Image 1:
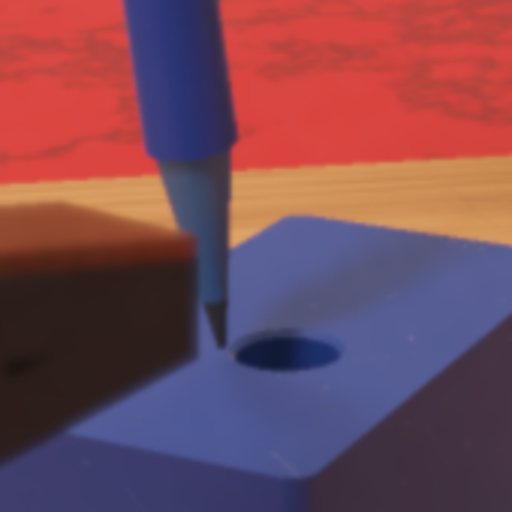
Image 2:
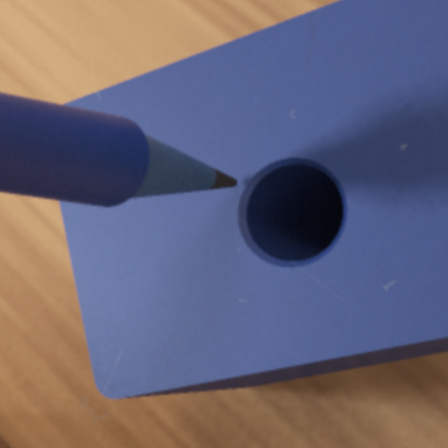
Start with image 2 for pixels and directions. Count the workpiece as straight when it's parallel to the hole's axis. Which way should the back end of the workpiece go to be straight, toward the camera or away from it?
Toward the camera, by 7°.
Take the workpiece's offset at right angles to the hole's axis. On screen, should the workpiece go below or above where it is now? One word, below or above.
below
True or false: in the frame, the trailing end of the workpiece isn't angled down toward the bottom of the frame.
True
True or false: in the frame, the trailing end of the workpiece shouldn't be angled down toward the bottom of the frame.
False
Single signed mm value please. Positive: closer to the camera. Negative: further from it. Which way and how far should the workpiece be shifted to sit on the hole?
6.3
